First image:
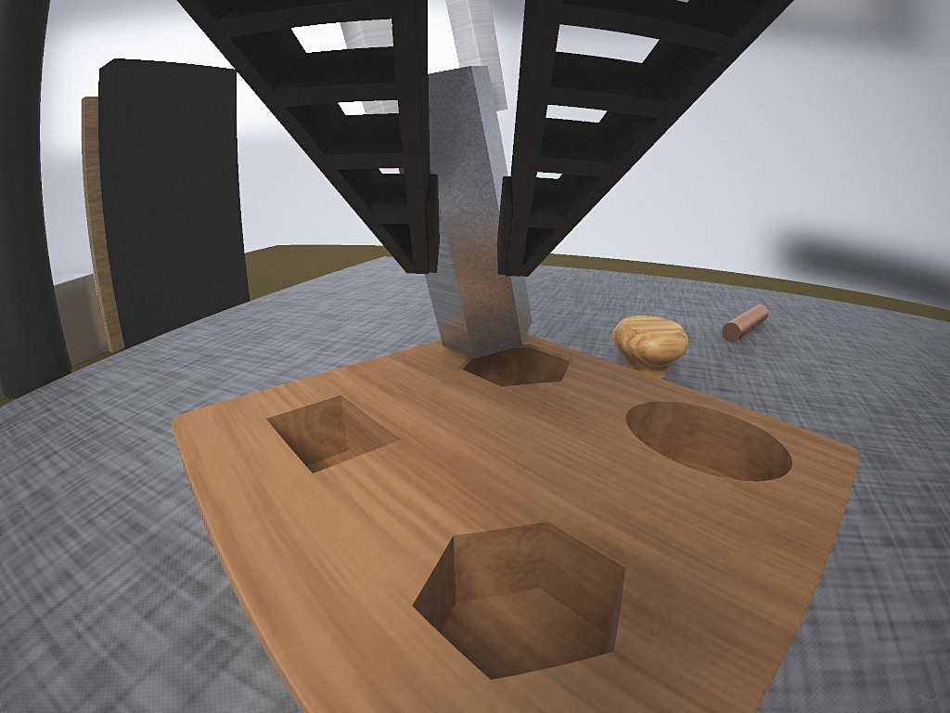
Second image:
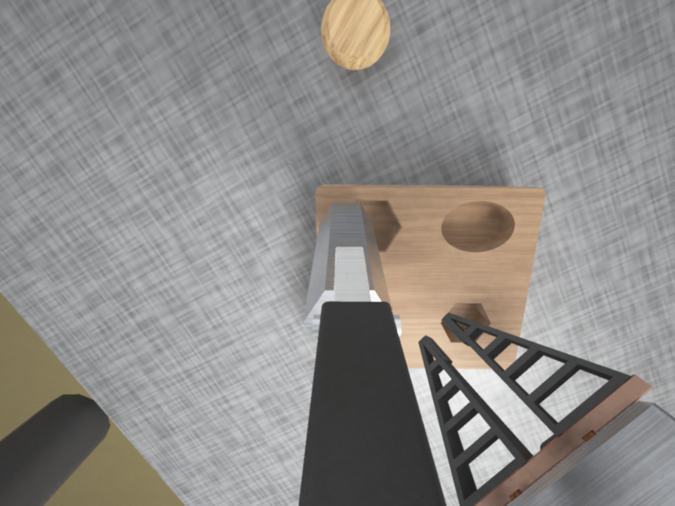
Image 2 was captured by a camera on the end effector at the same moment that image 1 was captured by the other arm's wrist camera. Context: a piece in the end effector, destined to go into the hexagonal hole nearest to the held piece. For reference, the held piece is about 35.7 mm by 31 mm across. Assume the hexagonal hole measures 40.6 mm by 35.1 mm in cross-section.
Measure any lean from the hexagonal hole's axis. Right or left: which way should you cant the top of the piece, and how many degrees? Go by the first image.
Right, 10 degrees
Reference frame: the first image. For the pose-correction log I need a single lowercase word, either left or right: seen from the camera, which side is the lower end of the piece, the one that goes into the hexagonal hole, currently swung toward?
right
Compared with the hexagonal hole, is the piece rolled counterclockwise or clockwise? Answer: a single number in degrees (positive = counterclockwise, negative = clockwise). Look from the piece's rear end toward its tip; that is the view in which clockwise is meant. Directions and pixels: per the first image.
0
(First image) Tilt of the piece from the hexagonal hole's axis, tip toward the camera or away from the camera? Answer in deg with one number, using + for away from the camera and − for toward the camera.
11
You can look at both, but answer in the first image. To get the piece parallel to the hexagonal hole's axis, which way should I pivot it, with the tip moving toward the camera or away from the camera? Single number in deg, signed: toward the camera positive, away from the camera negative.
11
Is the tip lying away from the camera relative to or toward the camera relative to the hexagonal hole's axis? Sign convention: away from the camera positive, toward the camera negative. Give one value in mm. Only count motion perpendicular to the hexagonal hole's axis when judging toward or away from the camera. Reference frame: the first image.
14
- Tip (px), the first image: (487, 333)
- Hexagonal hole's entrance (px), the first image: (517, 362)
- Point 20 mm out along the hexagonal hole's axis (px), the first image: (519, 308)
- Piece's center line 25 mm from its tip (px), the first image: (475, 273)
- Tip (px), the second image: (345, 224)
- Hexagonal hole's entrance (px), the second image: (371, 226)
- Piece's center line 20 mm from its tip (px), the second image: (346, 237)
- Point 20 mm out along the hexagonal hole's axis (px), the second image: (374, 231)
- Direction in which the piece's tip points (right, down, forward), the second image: [0.00, -0.49, 0.87]
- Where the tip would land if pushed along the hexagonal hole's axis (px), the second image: (345, 222)
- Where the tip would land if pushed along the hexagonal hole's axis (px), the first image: (487, 348)
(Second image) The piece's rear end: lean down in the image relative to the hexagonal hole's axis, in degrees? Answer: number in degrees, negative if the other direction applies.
15
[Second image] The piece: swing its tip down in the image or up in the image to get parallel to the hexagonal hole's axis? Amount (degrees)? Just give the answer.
15 degrees down
